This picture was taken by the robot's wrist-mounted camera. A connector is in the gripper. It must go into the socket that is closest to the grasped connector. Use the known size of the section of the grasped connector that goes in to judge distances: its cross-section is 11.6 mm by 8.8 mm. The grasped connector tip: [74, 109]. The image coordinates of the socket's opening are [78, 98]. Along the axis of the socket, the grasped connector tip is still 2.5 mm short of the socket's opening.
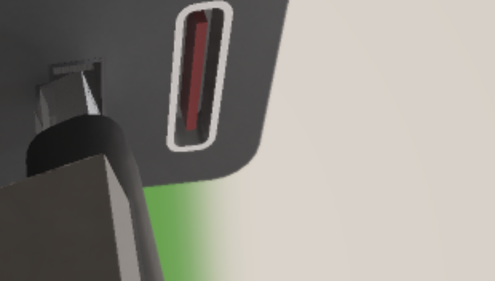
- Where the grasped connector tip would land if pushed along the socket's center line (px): [72, 98]
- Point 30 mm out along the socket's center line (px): [97, 241]
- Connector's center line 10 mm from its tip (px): [79, 145]
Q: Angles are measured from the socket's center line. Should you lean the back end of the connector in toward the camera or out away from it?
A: away
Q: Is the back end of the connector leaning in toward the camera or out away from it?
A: toward
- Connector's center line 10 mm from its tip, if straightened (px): [79, 153]
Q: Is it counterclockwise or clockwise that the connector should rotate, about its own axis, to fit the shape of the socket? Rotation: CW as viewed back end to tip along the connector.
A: Clockwise
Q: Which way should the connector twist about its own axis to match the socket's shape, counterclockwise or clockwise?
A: Clockwise
